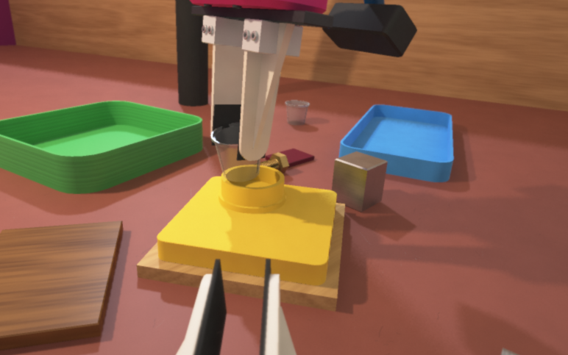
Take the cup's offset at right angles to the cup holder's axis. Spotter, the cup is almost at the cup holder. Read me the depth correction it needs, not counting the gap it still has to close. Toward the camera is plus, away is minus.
-7 mm

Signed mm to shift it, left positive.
-8 mm

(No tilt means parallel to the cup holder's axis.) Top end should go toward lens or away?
away

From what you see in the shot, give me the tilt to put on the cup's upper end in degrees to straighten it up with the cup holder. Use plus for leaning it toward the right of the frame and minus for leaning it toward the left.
4.9°

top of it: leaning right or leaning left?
left
